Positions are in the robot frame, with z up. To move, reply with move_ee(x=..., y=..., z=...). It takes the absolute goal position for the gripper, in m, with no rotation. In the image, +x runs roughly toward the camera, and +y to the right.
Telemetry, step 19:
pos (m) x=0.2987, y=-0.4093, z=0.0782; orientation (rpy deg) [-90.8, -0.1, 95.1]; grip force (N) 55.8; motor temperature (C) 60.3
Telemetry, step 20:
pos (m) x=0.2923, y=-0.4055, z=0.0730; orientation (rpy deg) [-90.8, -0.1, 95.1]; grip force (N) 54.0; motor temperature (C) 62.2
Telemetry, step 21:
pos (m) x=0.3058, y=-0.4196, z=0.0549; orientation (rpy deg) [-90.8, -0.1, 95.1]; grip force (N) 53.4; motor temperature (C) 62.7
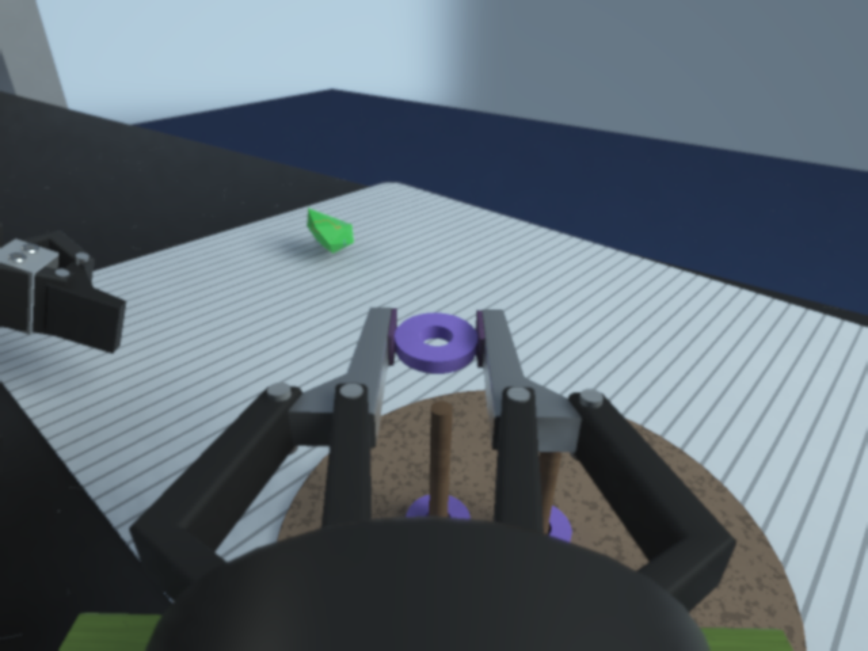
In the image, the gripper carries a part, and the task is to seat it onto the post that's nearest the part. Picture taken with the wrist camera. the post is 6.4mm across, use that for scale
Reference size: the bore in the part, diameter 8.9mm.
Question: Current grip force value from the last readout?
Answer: 53.4 N
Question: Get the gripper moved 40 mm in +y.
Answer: move_ee(x=0.3058, y=-0.3796, z=0.0549)
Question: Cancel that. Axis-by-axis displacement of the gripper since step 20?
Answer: x=0.0135, y=-0.0141, z=-0.0181
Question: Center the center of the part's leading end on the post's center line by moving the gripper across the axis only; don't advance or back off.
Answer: move_ee(x=0.3018, y=-0.4179, z=0.0549)
